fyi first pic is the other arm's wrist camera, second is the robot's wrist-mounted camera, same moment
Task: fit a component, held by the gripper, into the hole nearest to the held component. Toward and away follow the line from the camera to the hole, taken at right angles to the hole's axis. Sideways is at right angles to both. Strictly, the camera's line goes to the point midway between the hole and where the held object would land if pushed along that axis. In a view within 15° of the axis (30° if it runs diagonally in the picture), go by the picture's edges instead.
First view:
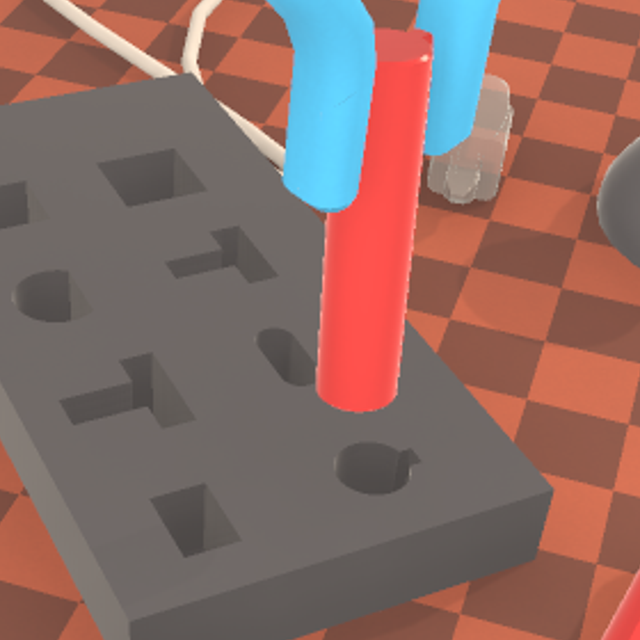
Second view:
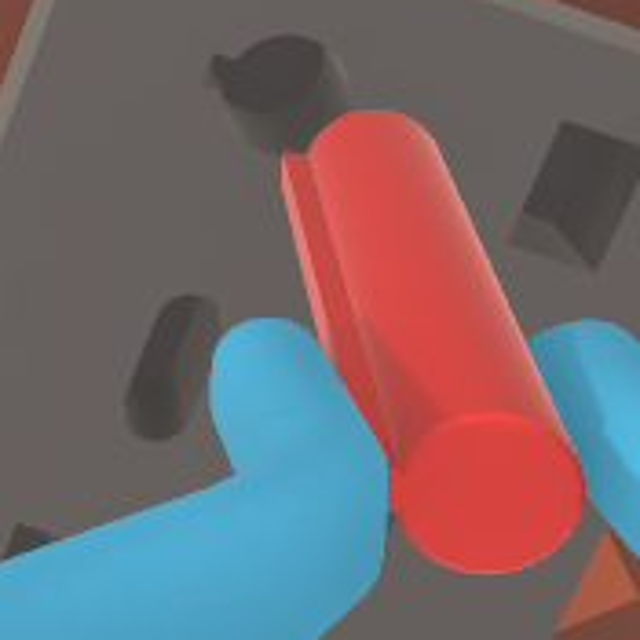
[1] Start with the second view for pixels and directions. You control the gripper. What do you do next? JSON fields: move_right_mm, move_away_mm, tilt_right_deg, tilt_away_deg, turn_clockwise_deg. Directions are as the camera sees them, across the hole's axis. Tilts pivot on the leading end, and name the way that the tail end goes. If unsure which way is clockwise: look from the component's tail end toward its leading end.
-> {"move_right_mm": -3.0, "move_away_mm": -3.3, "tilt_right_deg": 5, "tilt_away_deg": -3, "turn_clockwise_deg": 19}
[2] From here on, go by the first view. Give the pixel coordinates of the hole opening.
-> (372, 468)
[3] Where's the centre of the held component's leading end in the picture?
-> (356, 390)
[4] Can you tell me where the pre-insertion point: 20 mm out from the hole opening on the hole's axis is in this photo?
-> (389, 354)
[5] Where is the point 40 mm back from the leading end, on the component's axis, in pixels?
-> (381, 91)
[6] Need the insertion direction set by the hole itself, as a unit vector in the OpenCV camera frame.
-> [-0.06, 0.68, 0.73]
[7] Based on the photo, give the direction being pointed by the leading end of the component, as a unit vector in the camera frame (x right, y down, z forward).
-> [-0.03, 0.75, 0.67]
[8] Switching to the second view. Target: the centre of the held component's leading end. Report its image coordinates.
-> (371, 169)
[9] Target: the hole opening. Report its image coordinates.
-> (286, 96)
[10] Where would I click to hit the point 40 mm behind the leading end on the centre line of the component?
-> (471, 446)
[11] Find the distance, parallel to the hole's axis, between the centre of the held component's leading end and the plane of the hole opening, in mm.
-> 15 mm
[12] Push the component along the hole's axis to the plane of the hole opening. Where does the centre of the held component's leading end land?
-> (335, 110)
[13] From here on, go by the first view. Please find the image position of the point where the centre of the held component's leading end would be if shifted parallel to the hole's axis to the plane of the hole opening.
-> (345, 477)
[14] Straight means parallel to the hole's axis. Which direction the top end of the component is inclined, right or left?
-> It is inclined to the left.
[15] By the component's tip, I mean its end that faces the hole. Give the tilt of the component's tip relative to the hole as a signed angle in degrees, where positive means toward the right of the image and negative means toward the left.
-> +2°
